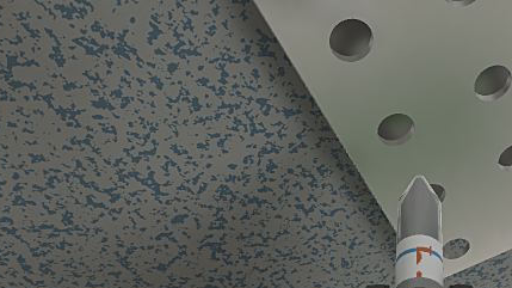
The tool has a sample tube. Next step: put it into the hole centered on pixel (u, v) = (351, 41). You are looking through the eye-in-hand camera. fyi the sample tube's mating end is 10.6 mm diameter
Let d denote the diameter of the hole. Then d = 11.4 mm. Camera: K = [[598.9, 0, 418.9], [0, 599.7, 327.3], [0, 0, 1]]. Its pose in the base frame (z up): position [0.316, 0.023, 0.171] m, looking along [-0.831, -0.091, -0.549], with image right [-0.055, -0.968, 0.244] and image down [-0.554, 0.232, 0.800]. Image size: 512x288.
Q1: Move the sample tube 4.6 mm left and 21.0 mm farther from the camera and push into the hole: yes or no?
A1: No. That move goes the wrong way. Swing the sample tube's back end 14° right and 4° farther from the camera, pivoting on its tip. Move the sample tube 4.6 mm left and 21.0 mm closer to the camera. Then guide it straight in.
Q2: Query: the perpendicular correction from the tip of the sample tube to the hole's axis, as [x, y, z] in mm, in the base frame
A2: [19.7, 8.4, 0.0]
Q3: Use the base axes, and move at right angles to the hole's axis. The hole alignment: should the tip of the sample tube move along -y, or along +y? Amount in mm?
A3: 8.4 mm +y
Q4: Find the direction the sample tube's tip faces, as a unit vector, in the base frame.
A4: [-0.02, -0.24, -0.97]
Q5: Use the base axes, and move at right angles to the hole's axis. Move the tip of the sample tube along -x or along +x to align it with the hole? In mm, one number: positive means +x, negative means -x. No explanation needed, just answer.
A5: 19.7
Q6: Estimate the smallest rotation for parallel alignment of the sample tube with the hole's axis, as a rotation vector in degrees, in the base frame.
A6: [14, -1, 0]
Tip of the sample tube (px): [419, 178]
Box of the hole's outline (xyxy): [329, 18, 373, 61]
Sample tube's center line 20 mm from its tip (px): [419, 237]
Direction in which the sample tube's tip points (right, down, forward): [0.00, -0.82, 0.57]
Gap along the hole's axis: 32.9 mm
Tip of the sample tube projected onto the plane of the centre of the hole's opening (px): [391, 101]
